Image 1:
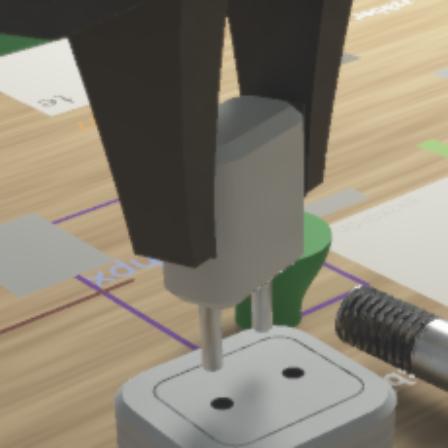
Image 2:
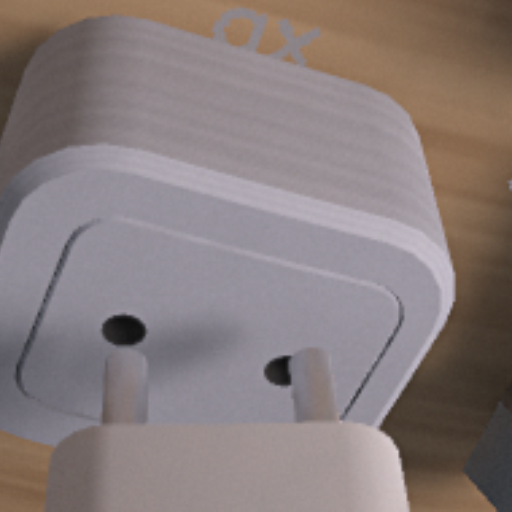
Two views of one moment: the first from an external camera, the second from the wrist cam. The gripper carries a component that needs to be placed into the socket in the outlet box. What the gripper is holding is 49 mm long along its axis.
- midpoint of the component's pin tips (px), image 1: [238, 348]
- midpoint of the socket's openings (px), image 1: [258, 388]
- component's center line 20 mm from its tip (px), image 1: [234, 260]
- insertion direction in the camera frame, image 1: [0.05, 0.81, 0.58]
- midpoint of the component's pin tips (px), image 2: [218, 361]
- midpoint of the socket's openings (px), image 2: [205, 351]
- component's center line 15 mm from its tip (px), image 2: [222, 464]
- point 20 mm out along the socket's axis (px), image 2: [206, 487]
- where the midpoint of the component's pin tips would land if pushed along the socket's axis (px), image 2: [217, 314]
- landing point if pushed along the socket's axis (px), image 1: [238, 377]

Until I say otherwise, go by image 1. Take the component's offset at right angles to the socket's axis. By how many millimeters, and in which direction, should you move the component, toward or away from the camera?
4.1 mm toward the camera

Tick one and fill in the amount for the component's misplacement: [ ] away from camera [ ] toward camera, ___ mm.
Away from camera, 4.1 mm

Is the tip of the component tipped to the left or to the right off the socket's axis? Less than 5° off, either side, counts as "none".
none

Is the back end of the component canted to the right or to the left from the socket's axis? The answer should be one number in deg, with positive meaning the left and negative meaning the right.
1

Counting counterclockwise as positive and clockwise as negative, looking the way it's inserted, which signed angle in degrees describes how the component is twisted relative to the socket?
19°

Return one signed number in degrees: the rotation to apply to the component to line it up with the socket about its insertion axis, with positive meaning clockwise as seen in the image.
19

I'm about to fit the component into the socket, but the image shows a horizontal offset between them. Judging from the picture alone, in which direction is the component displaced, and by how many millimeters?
Left, 4.2 mm.

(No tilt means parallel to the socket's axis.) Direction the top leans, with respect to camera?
Away from the camera.

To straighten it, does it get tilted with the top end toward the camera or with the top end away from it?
Top toward

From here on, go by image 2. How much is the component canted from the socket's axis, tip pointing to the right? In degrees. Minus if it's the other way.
-1

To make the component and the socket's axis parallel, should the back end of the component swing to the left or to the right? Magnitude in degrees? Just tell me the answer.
1° left

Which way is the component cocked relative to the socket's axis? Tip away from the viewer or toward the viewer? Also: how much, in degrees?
2° away

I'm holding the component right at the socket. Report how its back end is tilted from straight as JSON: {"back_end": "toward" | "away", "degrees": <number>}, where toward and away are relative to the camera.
{"back_end": "toward", "degrees": 2}
